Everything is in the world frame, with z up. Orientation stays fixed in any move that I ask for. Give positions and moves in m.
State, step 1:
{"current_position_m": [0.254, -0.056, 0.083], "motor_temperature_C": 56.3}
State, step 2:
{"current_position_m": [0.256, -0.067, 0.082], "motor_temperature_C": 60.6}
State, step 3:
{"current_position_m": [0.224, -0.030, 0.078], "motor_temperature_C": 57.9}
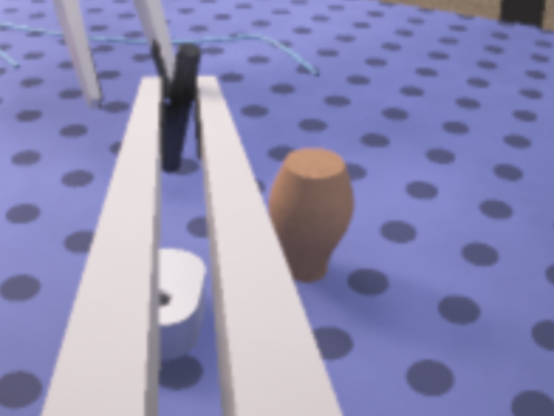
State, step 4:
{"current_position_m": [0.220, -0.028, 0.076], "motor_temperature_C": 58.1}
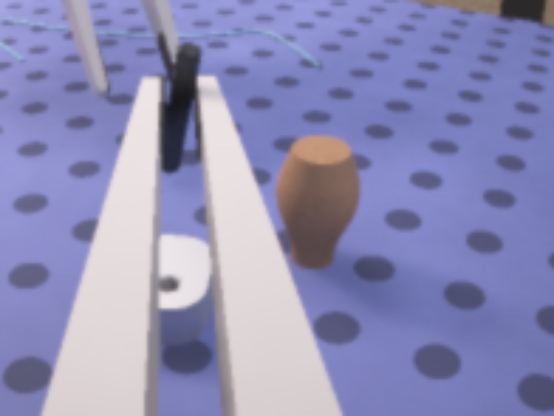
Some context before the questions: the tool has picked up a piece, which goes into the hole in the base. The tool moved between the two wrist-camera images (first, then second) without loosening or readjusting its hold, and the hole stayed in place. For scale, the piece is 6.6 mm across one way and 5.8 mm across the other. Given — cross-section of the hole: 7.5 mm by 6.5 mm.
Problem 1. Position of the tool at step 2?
[0.256, -0.067, 0.082]

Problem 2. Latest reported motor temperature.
58.1 C
